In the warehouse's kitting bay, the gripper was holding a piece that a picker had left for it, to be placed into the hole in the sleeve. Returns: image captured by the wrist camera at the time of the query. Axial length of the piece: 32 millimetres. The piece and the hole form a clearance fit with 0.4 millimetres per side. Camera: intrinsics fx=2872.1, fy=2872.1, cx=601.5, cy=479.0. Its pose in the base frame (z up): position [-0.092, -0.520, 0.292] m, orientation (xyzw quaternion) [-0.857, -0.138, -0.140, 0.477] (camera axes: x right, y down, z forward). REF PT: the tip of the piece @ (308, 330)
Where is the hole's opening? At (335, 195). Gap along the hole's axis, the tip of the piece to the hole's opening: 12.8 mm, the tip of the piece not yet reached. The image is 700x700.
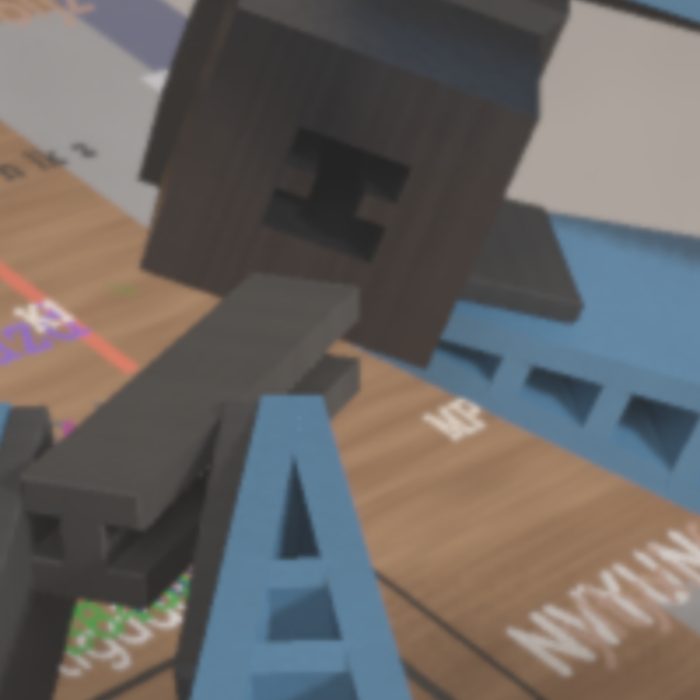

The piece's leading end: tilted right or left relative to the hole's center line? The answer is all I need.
right
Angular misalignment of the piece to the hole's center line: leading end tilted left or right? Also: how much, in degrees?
19.0° right
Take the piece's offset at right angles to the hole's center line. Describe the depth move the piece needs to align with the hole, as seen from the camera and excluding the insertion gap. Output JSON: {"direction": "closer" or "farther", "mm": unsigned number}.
{"direction": "closer", "mm": 3.0}
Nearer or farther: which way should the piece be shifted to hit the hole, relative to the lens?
Nearer
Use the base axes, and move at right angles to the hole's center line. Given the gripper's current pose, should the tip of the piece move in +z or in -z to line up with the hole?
+z
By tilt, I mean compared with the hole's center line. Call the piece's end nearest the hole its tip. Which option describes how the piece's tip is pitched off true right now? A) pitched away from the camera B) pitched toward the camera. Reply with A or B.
A
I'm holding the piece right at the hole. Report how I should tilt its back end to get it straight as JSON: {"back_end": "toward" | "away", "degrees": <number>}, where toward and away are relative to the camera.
{"back_end": "away", "degrees": 4.9}
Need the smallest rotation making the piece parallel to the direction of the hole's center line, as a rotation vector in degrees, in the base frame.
[1, 0, 20]
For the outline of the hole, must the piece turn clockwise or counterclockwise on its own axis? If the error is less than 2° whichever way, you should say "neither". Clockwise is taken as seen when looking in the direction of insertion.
clockwise
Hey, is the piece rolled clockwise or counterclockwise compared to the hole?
counterclockwise
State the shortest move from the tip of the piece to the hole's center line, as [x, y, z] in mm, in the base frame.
[-0.1, 0.0, 3.0]
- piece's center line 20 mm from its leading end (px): (174, 457)
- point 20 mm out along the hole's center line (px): (313, 351)
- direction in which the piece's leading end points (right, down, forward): [0.30, -0.41, 0.86]
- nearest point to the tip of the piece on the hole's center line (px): (322, 291)
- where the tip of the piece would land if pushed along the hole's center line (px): (322, 233)
